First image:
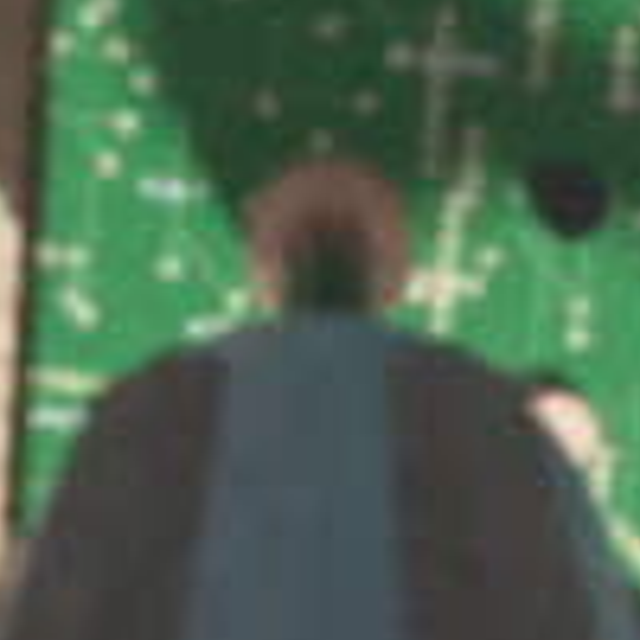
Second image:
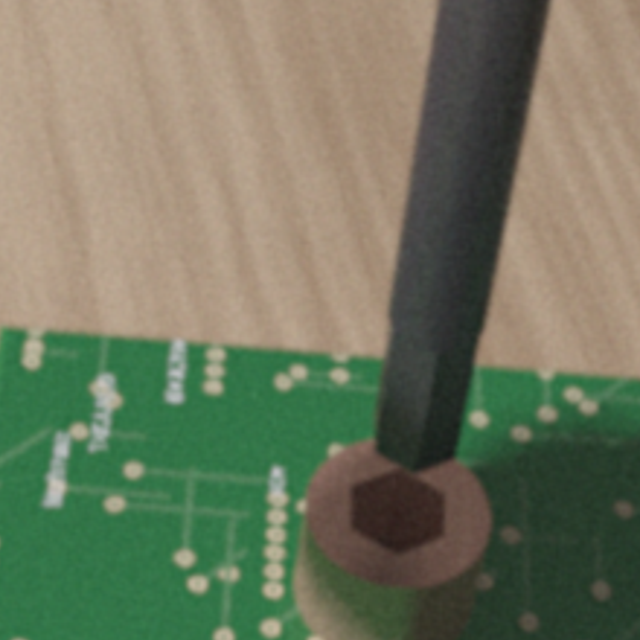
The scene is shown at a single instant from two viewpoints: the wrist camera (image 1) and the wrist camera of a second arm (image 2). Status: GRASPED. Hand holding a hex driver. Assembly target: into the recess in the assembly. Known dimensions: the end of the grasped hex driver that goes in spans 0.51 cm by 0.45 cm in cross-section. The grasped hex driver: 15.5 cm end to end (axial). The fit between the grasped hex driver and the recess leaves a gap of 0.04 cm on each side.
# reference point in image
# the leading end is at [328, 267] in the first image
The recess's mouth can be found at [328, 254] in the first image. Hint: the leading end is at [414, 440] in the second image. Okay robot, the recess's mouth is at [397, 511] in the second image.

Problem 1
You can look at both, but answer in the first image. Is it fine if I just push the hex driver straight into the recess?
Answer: Yes. It's lined up and straight, so guide it straight in.
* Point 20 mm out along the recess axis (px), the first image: [327, 309]
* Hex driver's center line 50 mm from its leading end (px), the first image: [324, 438]
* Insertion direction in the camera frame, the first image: [-0.02, -0.34, 0.94]
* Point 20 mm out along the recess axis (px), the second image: [443, 262]
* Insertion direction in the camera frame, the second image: [-0.10, 0.75, 0.65]
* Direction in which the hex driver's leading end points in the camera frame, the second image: [-0.10, 0.75, 0.65]
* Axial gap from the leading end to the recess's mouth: 6 mm
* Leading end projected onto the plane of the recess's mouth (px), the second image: [401, 511]
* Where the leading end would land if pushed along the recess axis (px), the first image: [329, 251]

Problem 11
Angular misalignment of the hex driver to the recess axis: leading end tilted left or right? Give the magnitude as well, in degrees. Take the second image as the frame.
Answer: 0°

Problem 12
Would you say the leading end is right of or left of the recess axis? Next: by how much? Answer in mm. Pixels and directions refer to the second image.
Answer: 0 mm
